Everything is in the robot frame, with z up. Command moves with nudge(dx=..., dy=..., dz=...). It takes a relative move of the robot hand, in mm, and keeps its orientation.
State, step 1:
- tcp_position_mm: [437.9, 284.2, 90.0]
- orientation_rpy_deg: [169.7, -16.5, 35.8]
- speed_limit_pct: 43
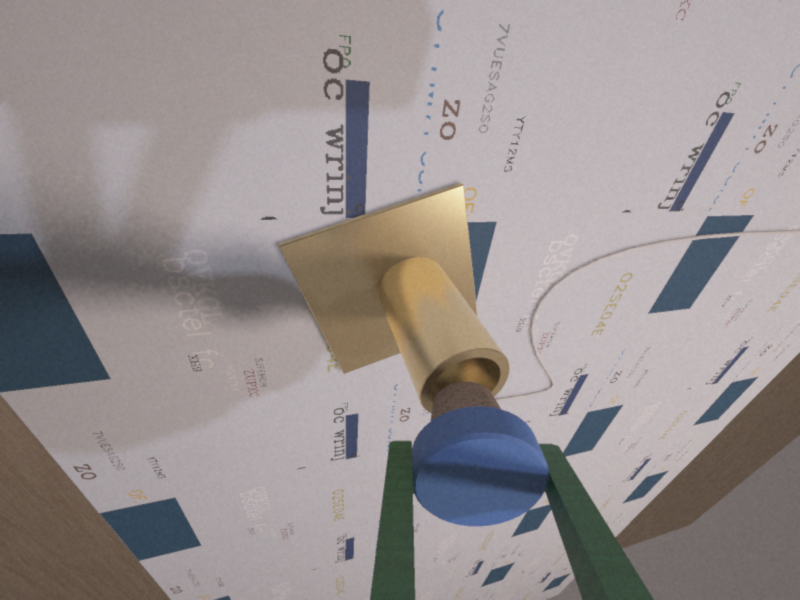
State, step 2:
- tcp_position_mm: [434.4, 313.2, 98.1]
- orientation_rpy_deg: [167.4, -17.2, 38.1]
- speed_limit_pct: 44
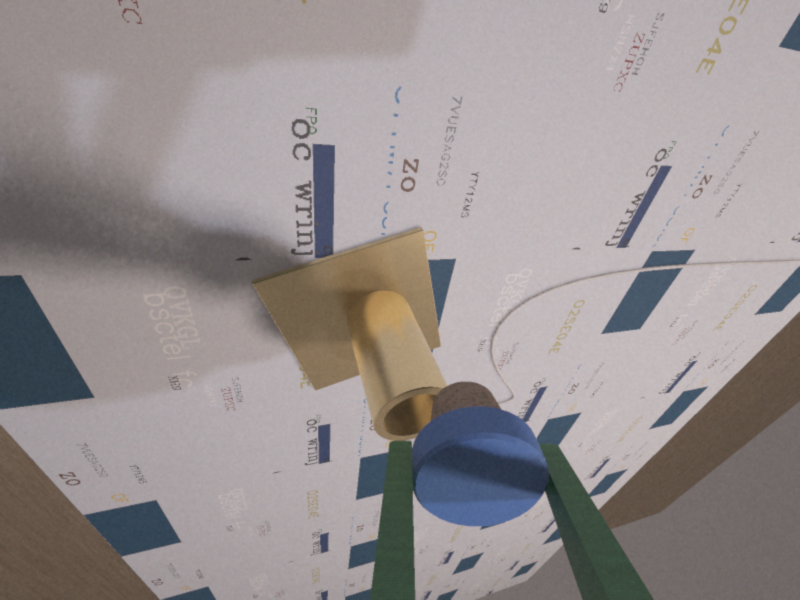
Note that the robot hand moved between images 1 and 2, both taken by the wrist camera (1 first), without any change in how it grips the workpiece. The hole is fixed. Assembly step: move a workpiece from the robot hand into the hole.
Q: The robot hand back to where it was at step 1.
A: nudge(dx=3.5, dy=-29.0, dz=-8.1)
